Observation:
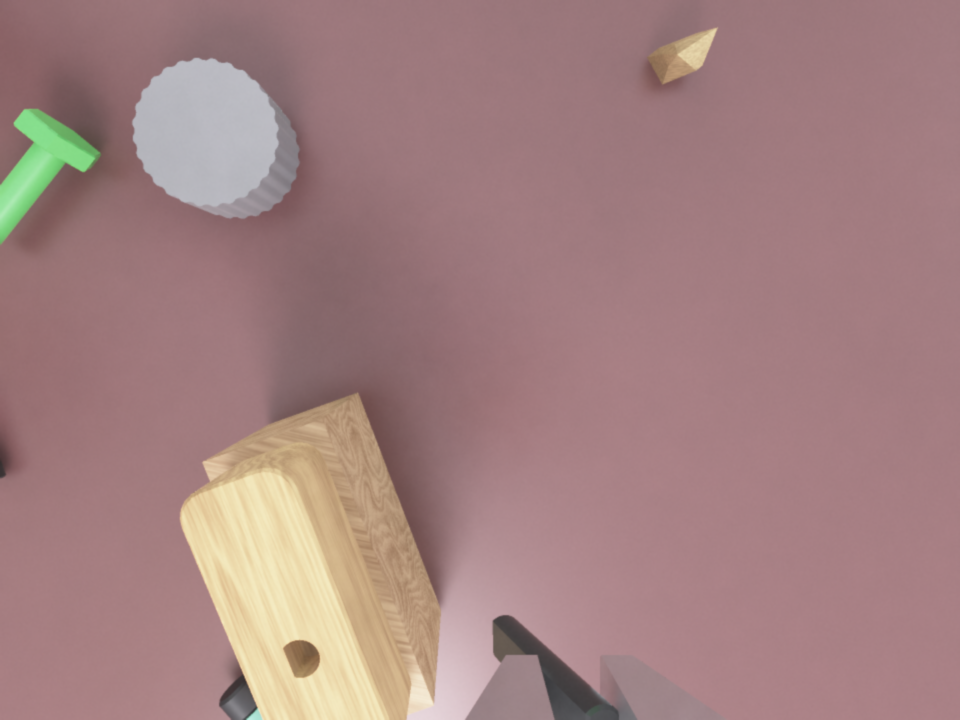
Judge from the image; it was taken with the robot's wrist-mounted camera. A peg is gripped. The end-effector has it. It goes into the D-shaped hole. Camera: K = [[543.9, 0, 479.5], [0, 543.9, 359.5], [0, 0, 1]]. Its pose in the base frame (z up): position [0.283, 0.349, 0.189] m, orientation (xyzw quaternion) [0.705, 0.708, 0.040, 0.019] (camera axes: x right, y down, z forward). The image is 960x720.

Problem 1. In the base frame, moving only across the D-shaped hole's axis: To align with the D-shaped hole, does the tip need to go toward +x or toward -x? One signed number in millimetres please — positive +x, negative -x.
7.7
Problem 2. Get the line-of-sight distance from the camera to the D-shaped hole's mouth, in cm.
14.4 cm
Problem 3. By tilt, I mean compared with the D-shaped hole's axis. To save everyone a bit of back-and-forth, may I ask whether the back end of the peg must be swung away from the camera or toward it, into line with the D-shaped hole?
Away
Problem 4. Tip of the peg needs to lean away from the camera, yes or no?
No
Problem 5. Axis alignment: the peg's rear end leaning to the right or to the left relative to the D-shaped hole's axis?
Right
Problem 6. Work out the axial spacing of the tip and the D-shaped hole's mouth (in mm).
4.2 mm
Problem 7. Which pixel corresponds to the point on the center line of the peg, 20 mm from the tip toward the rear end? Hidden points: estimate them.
[546, 679]
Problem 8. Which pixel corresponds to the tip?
[502, 634]
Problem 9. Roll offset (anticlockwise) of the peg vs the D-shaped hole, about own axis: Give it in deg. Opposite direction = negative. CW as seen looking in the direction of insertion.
-19.7
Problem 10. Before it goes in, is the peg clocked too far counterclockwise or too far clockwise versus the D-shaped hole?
clockwise
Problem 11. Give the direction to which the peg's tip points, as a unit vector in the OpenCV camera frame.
[-0.36, 0.06, 0.93]
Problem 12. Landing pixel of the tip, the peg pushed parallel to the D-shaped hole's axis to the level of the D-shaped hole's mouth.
[500, 623]
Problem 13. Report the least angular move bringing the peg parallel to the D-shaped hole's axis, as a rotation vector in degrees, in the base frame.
[20, 8, 0]
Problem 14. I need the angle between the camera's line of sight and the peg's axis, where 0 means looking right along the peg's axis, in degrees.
32.5°
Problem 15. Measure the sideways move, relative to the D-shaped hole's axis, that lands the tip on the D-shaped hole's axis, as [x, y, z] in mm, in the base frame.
[7.7, -44.8, 0.0]
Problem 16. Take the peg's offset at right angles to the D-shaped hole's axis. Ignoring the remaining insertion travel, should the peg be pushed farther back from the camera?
Yes.
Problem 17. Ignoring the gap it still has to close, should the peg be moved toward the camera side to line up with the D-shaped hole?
No
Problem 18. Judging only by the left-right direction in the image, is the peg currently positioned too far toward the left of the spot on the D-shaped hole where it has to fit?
No
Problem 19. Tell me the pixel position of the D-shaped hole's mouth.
[299, 659]
